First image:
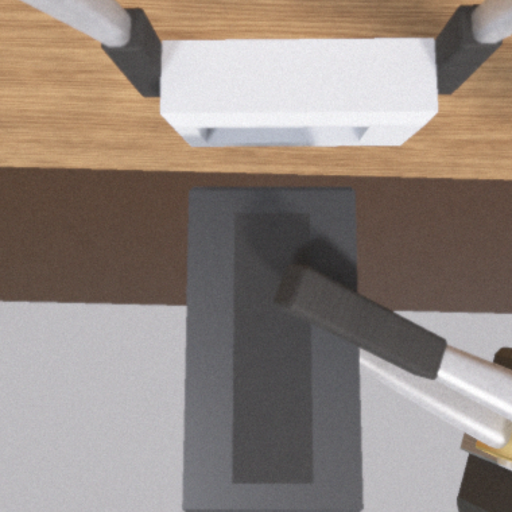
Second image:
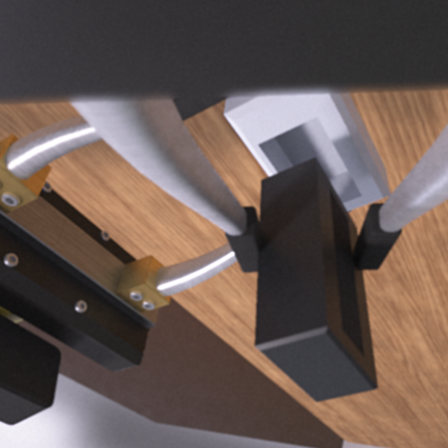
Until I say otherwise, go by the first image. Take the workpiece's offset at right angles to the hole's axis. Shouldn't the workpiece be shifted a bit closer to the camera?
No

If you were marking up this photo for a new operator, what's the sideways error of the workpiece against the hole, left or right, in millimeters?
Left, 2.3 mm

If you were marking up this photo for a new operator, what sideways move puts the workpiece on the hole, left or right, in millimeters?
Right, 2.3 mm
